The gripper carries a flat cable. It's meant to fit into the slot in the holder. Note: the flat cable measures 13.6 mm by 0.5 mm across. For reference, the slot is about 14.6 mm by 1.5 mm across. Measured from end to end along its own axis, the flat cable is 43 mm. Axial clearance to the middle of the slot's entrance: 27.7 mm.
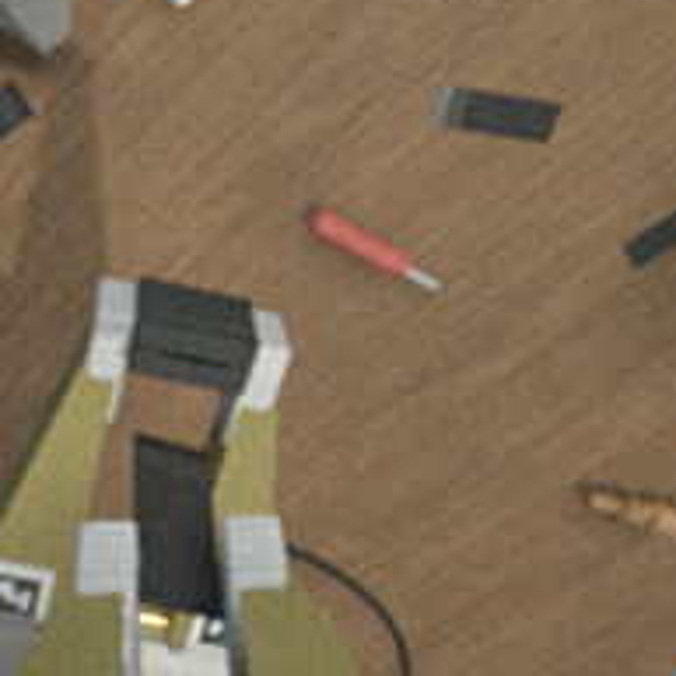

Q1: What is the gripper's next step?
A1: Tilt the flat cable's tail end 2° away from the viewer, pivoting on its tip. Turn it 6° anticlockwise, as seen from its tail end. Shift the flat cable 4.9 mm to the right. Then guide it straight in.
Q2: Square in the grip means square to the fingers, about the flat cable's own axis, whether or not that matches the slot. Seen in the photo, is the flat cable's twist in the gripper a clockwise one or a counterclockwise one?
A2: It's a clockwise twist.
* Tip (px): (171, 442)
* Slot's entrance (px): (192, 360)
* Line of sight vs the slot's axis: 30°
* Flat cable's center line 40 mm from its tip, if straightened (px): (176, 606)
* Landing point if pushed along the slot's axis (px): (168, 363)
